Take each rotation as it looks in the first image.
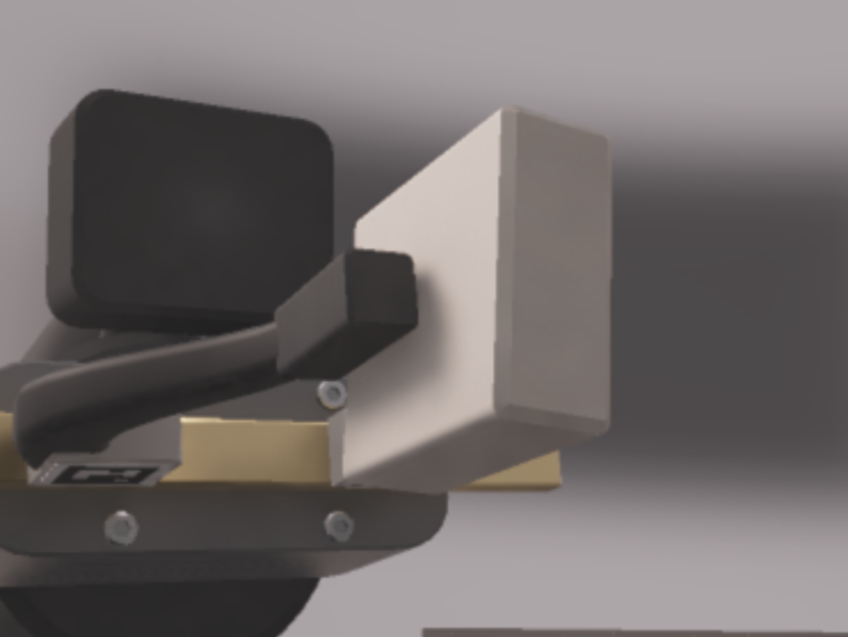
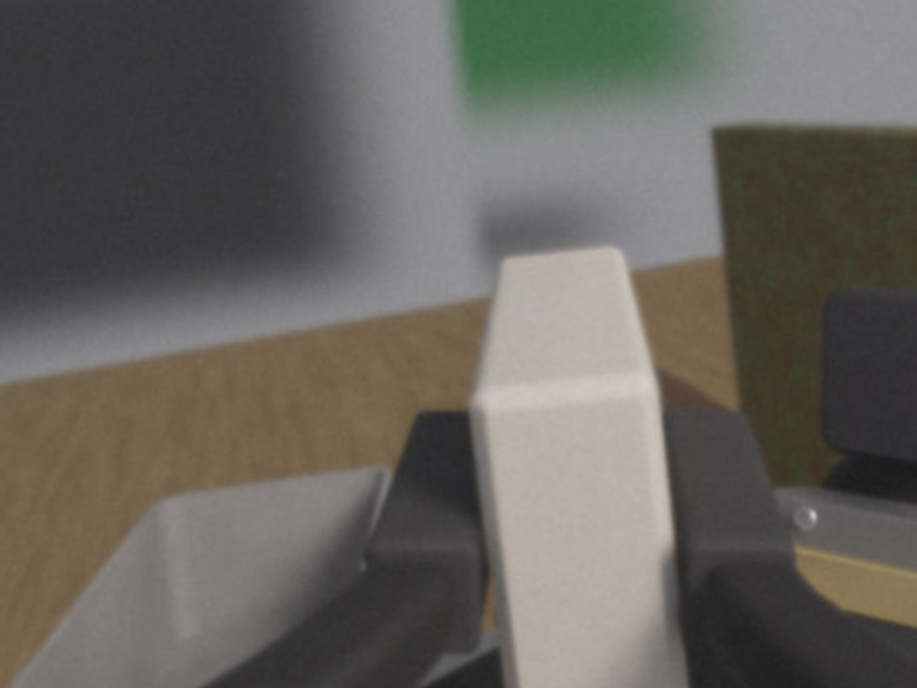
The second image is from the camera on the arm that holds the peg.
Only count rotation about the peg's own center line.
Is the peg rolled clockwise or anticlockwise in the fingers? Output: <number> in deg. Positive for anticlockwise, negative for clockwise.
-6
